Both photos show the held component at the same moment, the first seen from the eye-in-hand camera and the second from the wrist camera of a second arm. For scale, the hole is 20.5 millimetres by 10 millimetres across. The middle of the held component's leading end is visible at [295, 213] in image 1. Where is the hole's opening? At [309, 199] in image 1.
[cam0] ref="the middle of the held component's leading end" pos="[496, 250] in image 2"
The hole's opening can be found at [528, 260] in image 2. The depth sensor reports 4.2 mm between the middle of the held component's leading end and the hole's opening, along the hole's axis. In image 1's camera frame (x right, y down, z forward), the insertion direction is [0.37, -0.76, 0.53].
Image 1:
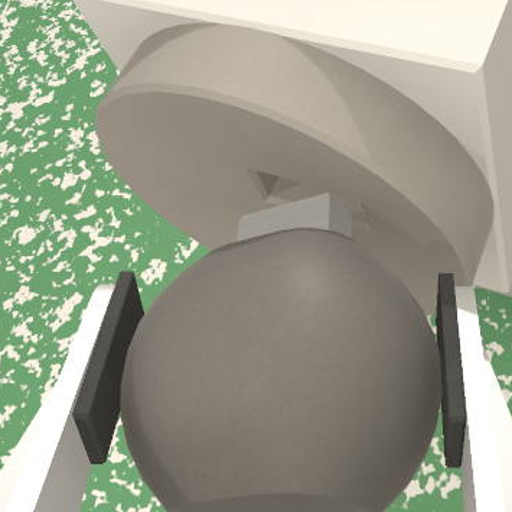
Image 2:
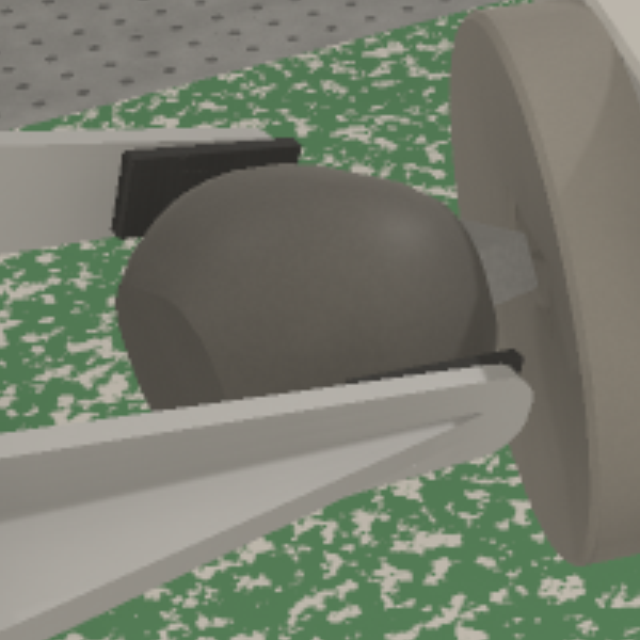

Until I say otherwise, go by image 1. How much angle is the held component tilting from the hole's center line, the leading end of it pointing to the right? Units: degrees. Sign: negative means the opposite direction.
-19

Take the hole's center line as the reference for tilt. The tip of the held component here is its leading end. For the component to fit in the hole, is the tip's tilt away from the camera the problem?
Yes

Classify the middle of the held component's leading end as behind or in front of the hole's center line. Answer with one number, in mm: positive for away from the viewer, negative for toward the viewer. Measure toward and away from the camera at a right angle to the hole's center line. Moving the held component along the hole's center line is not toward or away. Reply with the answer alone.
-1.8

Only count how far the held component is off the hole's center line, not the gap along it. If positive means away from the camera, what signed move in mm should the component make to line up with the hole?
+1.8 mm

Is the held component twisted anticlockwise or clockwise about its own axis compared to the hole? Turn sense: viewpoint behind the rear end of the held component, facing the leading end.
anticlockwise

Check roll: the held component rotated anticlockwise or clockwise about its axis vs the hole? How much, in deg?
17° anticlockwise

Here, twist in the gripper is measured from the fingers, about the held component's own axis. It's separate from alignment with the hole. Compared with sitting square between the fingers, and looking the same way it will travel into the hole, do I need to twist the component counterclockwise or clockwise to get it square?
clockwise

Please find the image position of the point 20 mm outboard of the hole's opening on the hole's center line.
[259, 302]

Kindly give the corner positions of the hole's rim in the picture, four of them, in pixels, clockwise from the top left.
[251, 171], [356, 199], [367, 228], [267, 200]

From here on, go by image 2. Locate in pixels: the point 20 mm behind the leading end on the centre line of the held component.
[367, 302]

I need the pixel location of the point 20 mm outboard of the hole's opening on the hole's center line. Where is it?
[379, 285]

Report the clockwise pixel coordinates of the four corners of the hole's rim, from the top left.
[507, 191], [545, 266], [550, 331], [512, 254]

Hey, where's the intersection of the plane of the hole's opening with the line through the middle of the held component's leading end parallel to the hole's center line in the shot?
[526, 245]

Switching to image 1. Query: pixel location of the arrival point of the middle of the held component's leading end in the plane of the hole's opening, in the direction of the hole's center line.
[305, 193]

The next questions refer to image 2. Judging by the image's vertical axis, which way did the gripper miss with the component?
Up

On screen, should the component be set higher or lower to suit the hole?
lower
